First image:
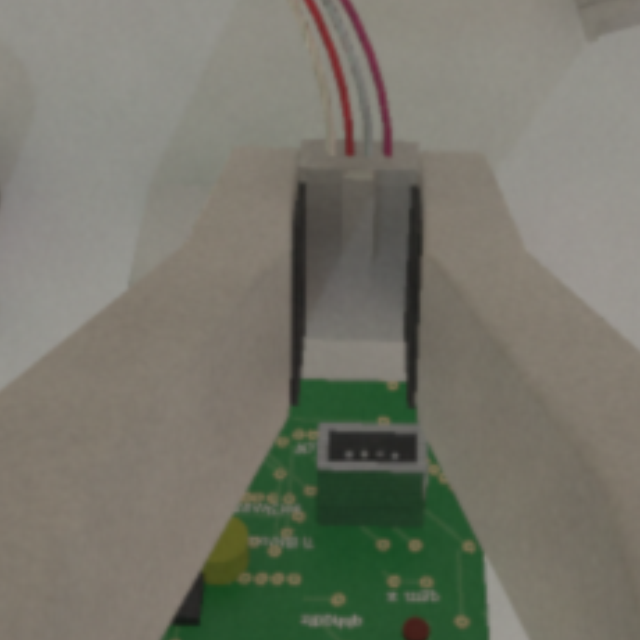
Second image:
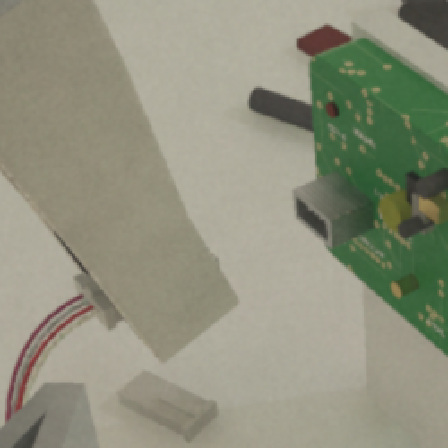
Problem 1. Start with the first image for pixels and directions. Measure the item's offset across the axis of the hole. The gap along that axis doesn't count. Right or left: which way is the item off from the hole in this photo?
It's off to the left.
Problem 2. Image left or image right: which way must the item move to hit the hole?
Image right
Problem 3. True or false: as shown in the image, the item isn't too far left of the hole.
False
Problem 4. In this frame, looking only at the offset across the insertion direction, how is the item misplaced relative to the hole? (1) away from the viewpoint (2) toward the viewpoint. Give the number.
2
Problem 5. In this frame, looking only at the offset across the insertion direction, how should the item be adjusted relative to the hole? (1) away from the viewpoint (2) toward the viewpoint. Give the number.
1
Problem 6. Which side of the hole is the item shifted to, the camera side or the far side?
The camera side, 6.0 mm.
